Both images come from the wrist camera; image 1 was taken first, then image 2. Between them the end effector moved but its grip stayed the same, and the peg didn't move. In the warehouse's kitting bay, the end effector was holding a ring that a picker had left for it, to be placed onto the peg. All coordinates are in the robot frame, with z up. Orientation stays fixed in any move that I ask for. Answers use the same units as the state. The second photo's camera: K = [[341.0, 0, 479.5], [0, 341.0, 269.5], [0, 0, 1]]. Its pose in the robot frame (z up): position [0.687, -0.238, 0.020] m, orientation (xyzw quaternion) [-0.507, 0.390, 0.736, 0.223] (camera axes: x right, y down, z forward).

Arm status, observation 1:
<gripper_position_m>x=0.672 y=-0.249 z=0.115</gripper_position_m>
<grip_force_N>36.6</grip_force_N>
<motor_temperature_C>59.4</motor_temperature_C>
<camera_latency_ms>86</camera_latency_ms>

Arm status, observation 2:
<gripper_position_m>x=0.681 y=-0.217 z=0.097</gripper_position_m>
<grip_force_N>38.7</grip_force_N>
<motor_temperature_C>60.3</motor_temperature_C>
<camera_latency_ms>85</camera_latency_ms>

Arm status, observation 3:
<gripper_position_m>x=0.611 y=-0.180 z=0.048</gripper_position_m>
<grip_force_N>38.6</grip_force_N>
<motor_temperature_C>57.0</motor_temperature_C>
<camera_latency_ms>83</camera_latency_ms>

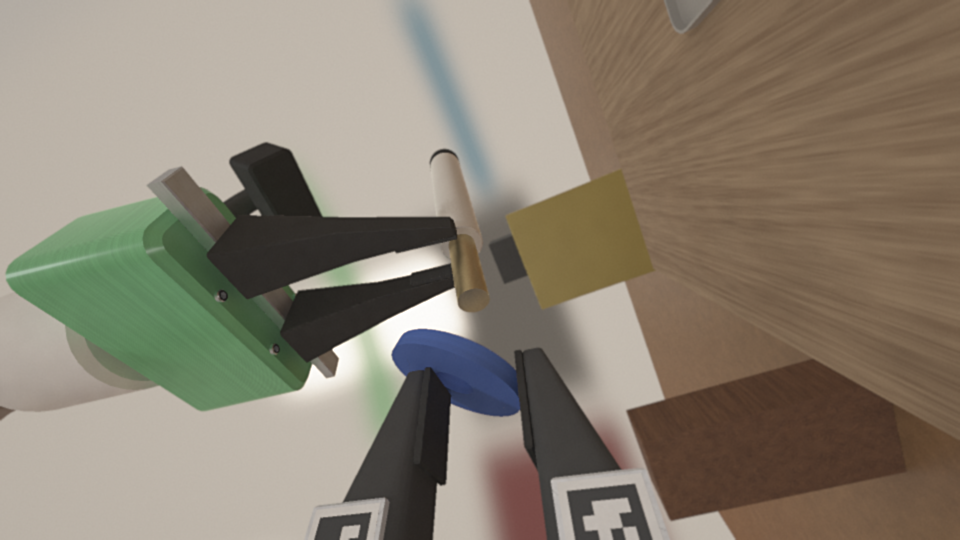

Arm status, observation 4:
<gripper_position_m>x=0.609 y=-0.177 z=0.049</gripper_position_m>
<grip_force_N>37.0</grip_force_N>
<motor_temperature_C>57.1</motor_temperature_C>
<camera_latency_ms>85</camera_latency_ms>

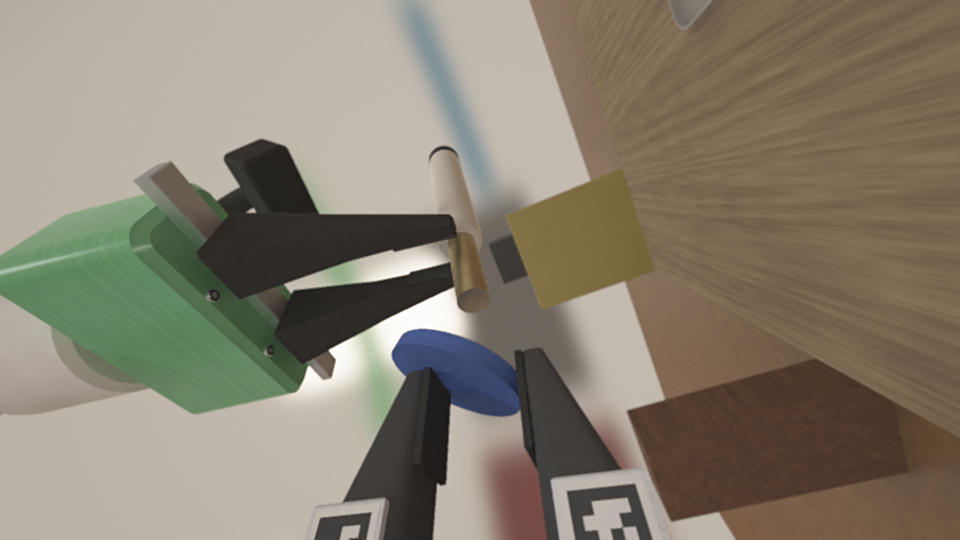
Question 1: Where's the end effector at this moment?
x=0.609 y=-0.177 z=0.049
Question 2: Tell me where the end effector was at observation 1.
x=0.672 y=-0.249 z=0.115
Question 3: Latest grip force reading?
37.0 N
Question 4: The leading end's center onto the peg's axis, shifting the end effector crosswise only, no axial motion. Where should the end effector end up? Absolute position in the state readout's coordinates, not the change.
x=0.610 y=-0.176 z=0.040
